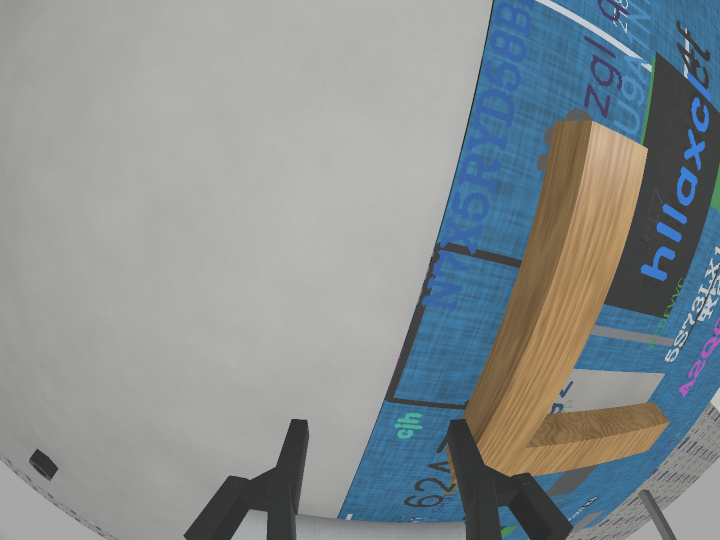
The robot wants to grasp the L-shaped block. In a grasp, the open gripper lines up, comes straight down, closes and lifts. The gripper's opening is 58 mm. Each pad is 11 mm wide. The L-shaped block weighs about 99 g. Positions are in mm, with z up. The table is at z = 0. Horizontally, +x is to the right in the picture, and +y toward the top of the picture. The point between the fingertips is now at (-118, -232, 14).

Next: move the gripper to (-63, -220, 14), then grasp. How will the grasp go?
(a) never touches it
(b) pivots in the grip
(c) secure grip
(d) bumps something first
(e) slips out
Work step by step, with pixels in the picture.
Open fingertips: (445, 406) and (566, 393)
Their height above the table: 14 mm
Way in: clear.
The fingers overlap it by 8 mm from their tips.
Width at the pads: 27 mm
Once gripped, the pads press on it about 5° from head-on.
Weight: about 99 g
Center of mass: (570, 395), 34 mm horizontally from the middle of where it's gripped
The pads can hold that.
Answer: c

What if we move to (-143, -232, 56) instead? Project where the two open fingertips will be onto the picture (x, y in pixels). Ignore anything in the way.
(224, 507) and (396, 521)

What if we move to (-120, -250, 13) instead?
(309, 450) and (437, 450)

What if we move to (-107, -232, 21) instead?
(334, 441) and (476, 437)
